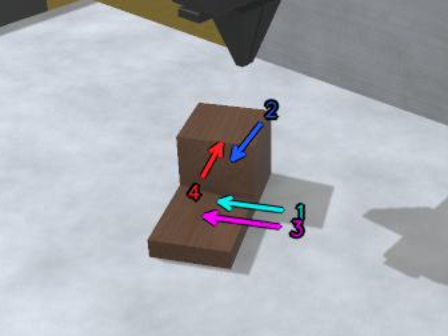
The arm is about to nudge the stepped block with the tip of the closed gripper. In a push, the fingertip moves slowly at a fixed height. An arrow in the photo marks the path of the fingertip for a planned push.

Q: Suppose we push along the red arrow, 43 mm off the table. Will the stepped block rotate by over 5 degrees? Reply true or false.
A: false
